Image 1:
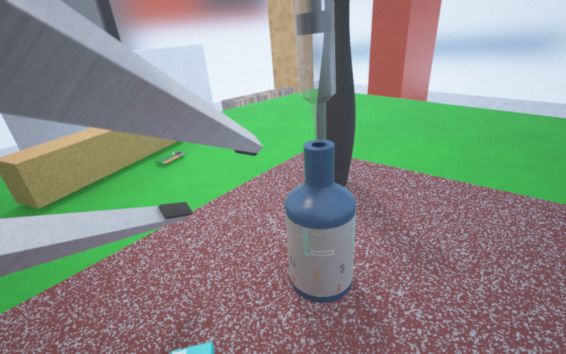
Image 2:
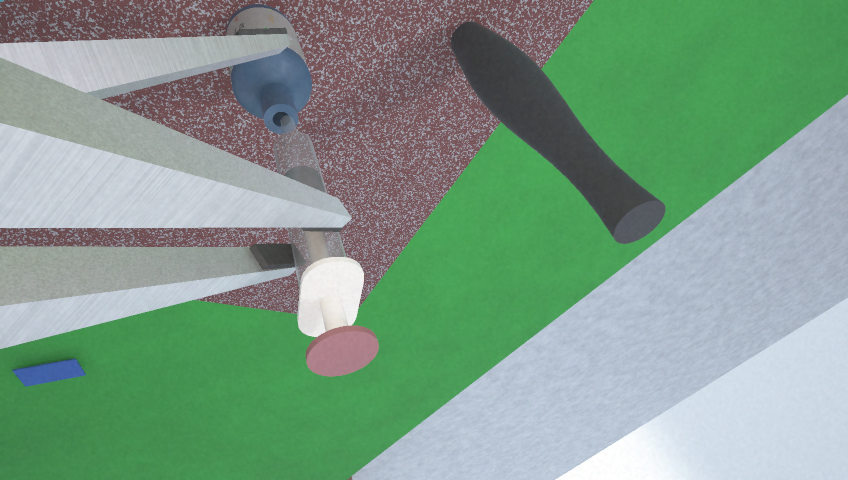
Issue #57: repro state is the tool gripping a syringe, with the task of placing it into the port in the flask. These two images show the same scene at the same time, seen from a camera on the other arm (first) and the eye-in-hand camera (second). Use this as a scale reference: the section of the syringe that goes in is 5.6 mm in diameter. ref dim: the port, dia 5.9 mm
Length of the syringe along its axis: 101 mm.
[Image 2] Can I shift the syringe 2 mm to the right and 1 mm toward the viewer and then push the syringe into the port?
No. That move goes the wrong way. Move the syringe 2 mm to the left and 1 mm toward the viewer. Then slide it straight in.

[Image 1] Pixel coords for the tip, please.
x=320, y=140

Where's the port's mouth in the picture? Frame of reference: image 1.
x=318, y=144

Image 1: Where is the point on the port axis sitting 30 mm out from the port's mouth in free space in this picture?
x=317, y=60

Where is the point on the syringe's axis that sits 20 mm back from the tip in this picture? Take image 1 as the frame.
x=317, y=87

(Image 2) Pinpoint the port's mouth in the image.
x=281, y=119

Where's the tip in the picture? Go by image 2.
x=287, y=121

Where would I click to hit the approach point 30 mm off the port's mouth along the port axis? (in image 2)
x=293, y=168

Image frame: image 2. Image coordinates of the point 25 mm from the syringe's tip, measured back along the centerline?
x=296, y=159

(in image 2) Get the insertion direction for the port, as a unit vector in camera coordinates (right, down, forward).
[-0.32, -0.68, 0.66]

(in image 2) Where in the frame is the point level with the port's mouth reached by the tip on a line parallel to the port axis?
x=286, y=119

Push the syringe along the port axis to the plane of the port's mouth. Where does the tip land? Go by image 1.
x=320, y=142

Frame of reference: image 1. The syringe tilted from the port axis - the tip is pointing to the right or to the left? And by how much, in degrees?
2° right

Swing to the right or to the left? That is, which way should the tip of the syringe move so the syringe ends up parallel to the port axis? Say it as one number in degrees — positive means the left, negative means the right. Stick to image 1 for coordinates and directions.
2
